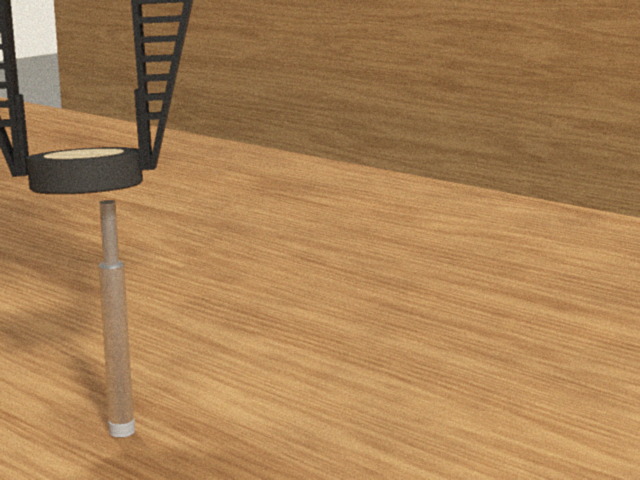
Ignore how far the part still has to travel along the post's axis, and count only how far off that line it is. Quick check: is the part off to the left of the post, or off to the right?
It's off to the left.
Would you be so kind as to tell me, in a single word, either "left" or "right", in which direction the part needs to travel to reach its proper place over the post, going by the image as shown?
right
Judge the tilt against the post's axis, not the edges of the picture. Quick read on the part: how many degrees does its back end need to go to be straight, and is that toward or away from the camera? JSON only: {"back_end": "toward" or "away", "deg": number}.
{"back_end": "toward", "deg": 7}
